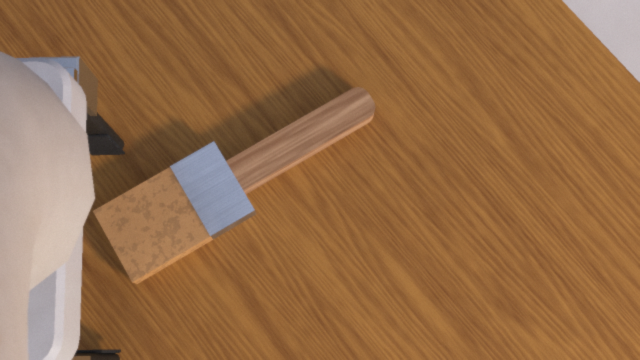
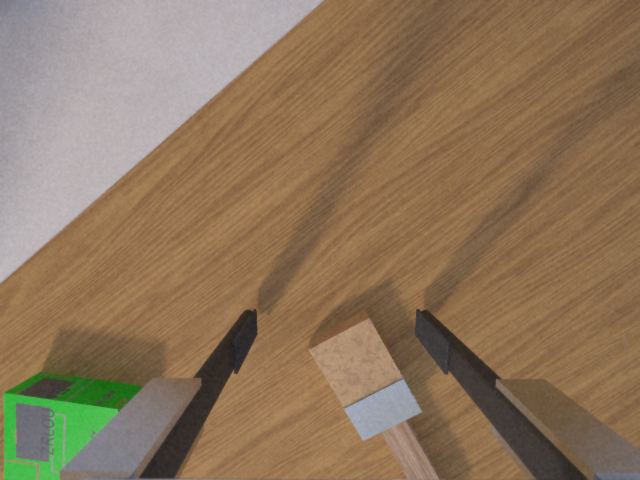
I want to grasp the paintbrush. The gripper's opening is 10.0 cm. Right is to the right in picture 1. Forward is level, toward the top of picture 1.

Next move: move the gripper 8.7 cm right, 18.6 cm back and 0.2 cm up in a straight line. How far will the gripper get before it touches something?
About 2.1 cm
